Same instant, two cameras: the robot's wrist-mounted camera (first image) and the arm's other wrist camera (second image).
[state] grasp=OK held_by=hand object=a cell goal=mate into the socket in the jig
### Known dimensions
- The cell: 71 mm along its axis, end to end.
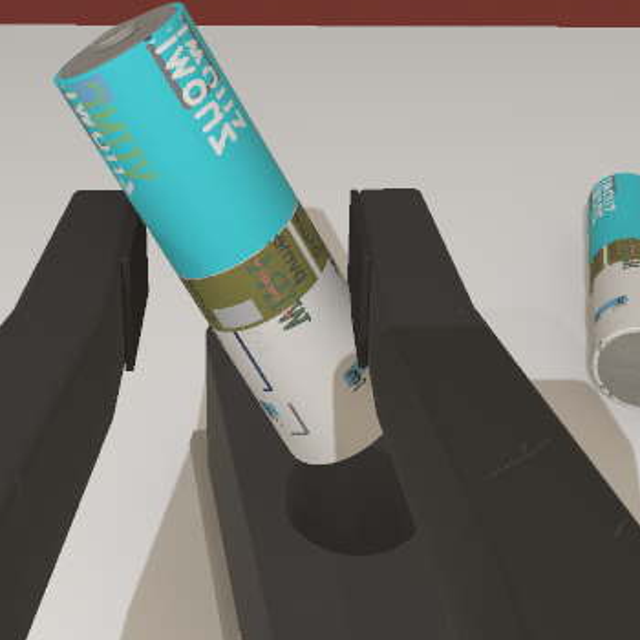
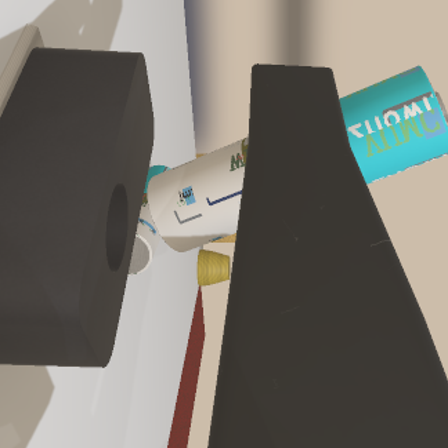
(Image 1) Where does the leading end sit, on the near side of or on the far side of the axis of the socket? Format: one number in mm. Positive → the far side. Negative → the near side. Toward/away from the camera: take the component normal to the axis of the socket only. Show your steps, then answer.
Image 1: leading end at [346, 411], socket at [354, 496]
Image 2: leading end at [169, 213], socket at [117, 227]
Let g be the gap along the axis, d the offset away from image 1's camera, and s the offset to the right in image 1
s ≈ -1.7 mm
In image 1 it looks 11.8 mm out along the axis: 0.73 g + 0.69 d = 11.8
In image 2 it looks 12.5 mm out along the axis: 0.97 g + 0.17 d + 0.15 s = 12.5
Solving: g = 12.5 mm, d = 3.9 mm
Answer: 3.9
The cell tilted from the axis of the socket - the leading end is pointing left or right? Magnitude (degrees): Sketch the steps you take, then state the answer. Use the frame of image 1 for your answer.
Leading end at [346, 411]
50 mm back along its center line: [188, 154]
If it were straight, that would be at [355, 120]
The difference has a component of 166.8 px left
At about 6.88 px/mm, that's 166.8 / 6.88 = 24.2 mm
Its rear end leans asin(24.2 / 50) = 29° that way, so its leading end points right
Answer: right, 29°
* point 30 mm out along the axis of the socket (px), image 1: [359, 332]
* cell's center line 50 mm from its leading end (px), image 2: [353, 141]
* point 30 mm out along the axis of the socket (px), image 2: [237, 231]
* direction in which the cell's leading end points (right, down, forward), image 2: [-0.90, 0.36, 0.25]
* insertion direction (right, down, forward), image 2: [-1.00, -0.04, -0.04]
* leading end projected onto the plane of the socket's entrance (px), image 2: [120, 211]
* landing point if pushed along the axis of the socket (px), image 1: [344, 475]
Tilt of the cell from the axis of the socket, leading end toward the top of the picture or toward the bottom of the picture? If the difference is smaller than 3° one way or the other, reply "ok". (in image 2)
down
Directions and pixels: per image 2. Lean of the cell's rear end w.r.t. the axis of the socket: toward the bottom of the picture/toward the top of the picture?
up
